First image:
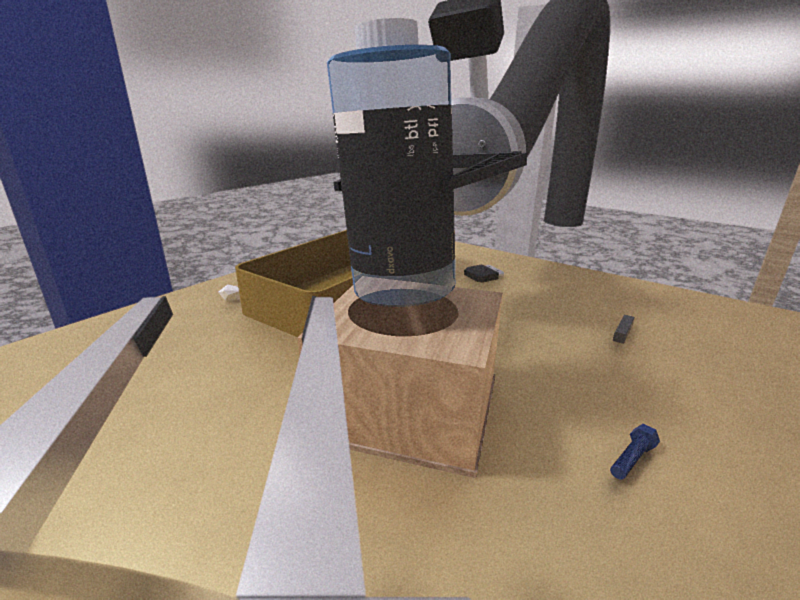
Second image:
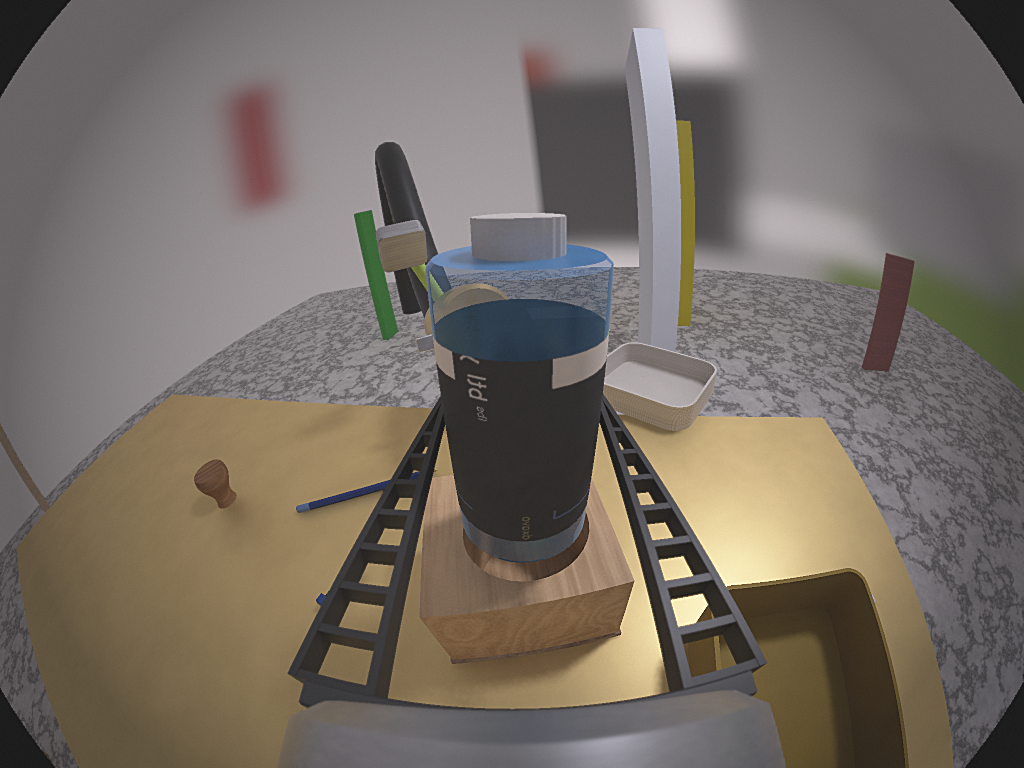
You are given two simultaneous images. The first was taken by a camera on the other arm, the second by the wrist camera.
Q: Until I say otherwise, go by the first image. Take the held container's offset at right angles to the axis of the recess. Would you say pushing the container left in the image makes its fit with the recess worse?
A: No

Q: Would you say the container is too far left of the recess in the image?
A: No

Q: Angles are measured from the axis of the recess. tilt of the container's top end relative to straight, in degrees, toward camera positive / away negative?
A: -1.9°

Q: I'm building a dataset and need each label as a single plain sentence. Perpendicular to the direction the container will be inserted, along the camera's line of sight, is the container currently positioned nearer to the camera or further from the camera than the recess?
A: It is positioned further from the camera.

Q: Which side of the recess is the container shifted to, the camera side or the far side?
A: The far side, 2.0 mm.

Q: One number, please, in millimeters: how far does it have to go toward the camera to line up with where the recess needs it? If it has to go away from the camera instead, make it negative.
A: +2.0 mm

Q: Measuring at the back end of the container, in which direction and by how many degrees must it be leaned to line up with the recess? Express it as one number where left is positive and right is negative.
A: -4.5°

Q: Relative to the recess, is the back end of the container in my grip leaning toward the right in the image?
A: No
